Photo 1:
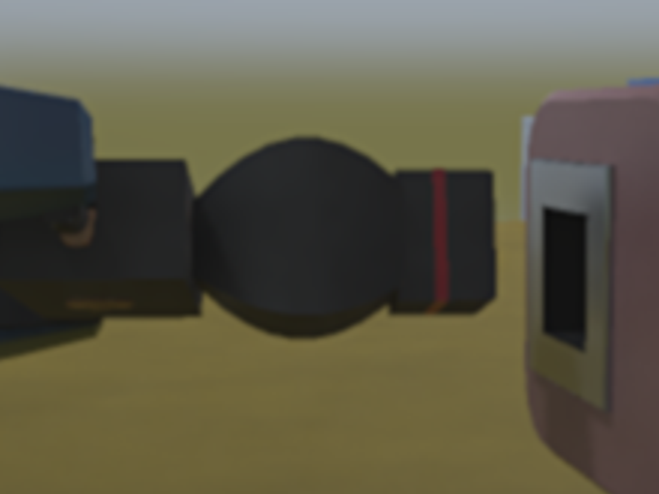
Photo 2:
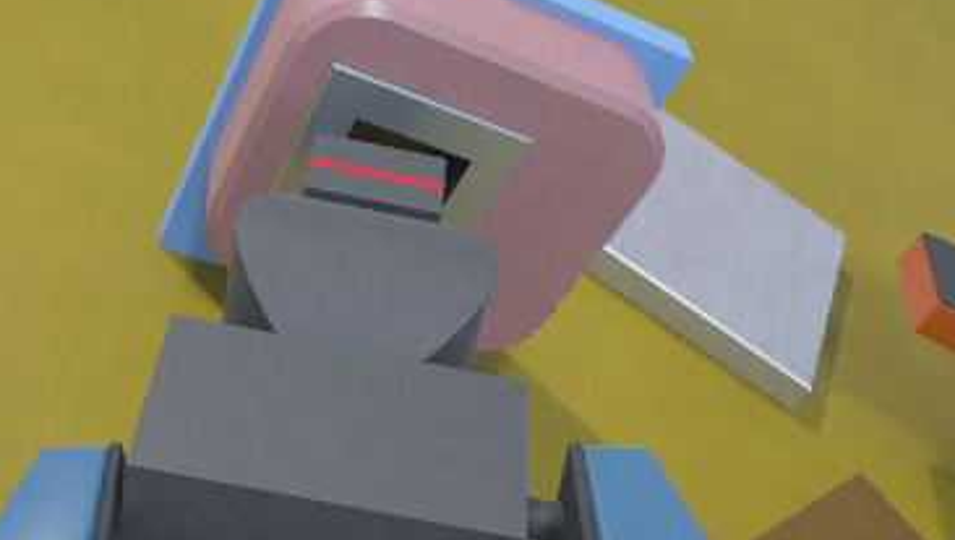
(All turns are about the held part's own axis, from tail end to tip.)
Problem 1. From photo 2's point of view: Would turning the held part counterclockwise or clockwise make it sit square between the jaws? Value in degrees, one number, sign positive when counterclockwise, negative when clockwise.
+9.4
